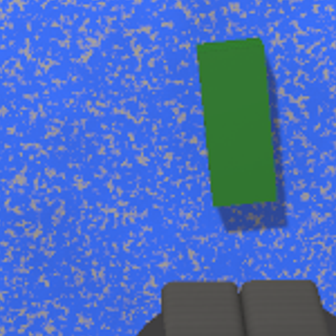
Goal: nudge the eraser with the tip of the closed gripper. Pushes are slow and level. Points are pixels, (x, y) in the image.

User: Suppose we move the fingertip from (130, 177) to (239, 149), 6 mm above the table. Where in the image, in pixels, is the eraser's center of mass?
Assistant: (236, 122)

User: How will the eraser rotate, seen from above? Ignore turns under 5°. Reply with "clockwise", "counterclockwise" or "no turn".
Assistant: counterclockwise
